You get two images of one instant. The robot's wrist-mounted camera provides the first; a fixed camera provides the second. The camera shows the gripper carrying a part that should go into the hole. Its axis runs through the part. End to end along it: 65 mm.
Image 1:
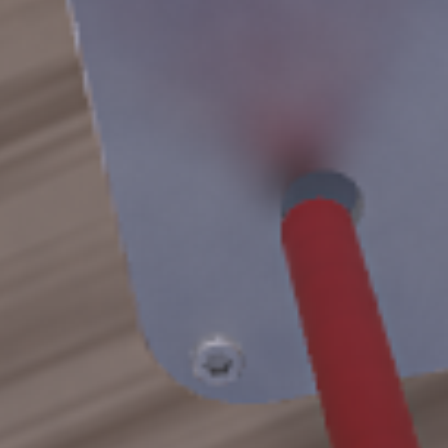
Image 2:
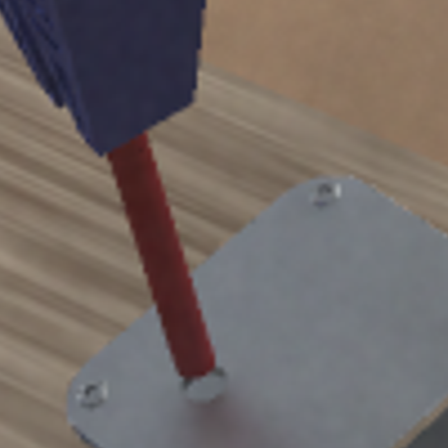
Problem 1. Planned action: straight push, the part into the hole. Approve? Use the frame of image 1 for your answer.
Not yet. Shift the part 0.8 mm to the right. Then guide it straight in.
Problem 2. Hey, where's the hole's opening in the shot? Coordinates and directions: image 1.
[322, 207]
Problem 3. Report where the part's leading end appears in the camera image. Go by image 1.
[316, 228]
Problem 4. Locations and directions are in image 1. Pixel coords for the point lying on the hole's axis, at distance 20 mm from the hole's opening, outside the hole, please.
[362, 352]
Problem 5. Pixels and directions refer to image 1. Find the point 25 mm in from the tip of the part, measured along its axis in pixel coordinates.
[367, 419]
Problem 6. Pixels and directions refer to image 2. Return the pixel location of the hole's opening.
[203, 382]
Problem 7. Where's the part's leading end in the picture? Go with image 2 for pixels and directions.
[196, 365]
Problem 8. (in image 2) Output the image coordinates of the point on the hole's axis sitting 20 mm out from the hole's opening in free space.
[174, 288]
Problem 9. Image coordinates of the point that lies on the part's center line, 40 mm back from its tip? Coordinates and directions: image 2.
[134, 169]
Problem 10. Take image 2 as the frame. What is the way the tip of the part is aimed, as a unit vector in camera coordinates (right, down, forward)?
[0.21, 0.65, 0.73]
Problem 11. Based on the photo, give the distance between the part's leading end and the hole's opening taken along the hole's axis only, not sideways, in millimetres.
3.0 mm
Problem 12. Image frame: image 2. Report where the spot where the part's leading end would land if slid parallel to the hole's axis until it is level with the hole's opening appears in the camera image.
[200, 378]
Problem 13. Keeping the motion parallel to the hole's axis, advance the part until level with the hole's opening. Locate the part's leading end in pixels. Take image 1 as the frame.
[310, 208]
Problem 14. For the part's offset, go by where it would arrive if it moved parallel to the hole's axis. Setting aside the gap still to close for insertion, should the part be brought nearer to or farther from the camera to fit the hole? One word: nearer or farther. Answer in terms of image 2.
nearer
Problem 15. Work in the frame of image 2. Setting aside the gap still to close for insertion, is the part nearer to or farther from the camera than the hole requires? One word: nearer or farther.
farther
